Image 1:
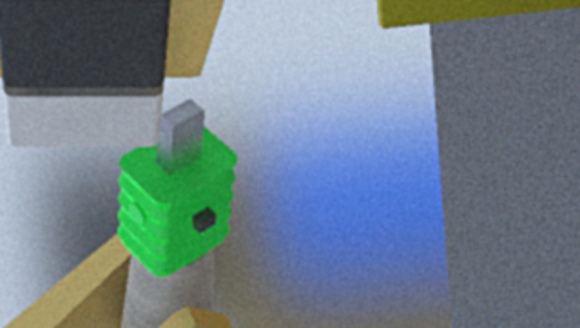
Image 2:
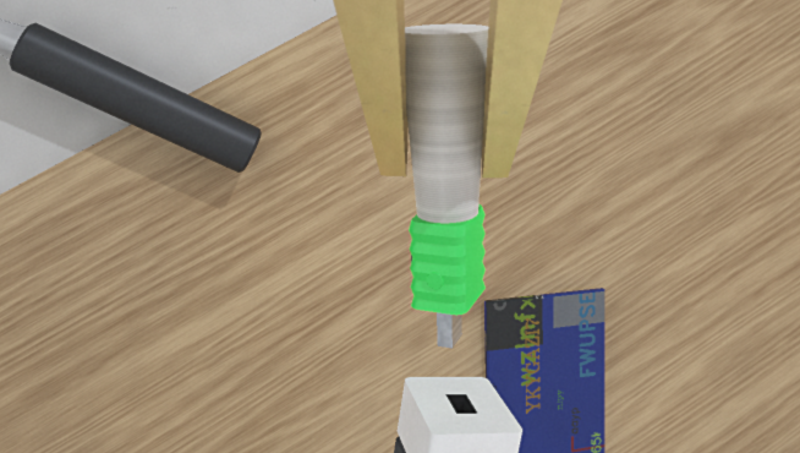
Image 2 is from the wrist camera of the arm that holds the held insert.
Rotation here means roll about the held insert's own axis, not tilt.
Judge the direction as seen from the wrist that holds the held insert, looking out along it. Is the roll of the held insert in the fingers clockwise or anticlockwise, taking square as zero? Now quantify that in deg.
Clockwise, 20 deg
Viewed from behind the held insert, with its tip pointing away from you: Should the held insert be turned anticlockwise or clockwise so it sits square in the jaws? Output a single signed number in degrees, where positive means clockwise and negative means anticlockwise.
-20
